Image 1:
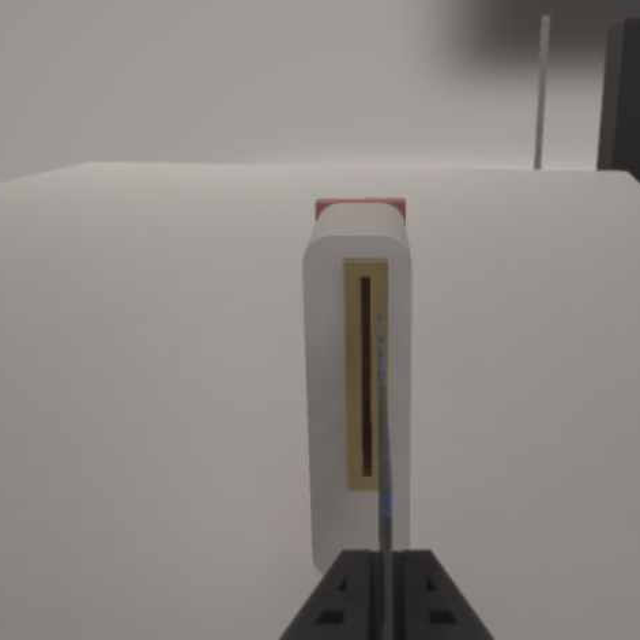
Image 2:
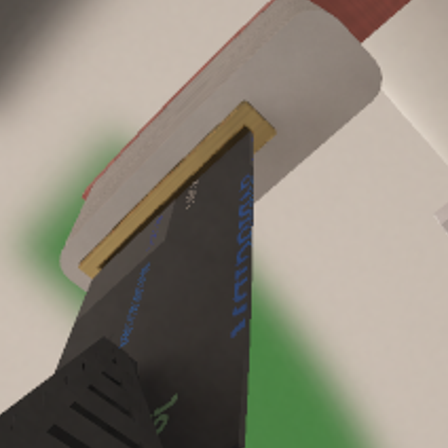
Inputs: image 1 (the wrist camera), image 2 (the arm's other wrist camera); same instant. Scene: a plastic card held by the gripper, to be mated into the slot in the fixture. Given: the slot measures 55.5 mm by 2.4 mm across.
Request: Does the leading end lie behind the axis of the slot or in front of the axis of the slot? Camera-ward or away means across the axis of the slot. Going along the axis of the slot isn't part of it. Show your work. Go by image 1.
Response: Image 1: leading end at (379, 422), slot at (366, 381)
Image 2: leading end at (166, 210), slot at (170, 203)
Let g be the gap along the axis, d the offset away from image 1's camera, and s the offset to the right in image 1
s ≈ 3.5 mm
In image 1 it looks 9.7 mm out along the axis: 0.39 g + 0.92 d - 0.02 s = 9.7
In image 2 it looks 1.8 mm out along the axis: 0.41 g - 0.76 d - 0.51 s = 1.8
Solving: g = 15.9 mm, d = 3.9 mm
Final answer: Behind
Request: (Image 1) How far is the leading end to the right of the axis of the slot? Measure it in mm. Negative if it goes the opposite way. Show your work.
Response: Leading end at (379, 422), slot at (366, 381)
Gap along the axis ≈ 15.8 mm
Pushed straight in, it lands at (379, 395)
Its miss has a component of 13.4 px to the right
Scale that way ≈ 3.88 px/mm
Offset = 13.4 / 3.88 = 3.5 mm
Final answer: 3.5
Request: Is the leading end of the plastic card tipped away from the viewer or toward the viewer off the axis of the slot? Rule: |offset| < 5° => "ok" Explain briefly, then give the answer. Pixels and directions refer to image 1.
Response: If it were straight, the plastic card would be seen about 26° from end-on
It's seen about 23° from end-on
Its tail end leans 26 - 23 = 3° toward the viewer, so its leading end points away from the viewer
Final answer: ok
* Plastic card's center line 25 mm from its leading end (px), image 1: (381, 469)
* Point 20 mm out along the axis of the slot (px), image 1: (365, 415)
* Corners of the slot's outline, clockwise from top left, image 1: (360, 277), (370, 277), (371, 477), (362, 477)
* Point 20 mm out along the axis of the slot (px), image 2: (163, 239)
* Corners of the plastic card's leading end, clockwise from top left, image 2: (95, 274), (245, 135), (248, 138), (98, 277)
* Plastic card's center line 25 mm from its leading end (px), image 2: (149, 268)
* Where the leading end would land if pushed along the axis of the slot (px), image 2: (170, 184)
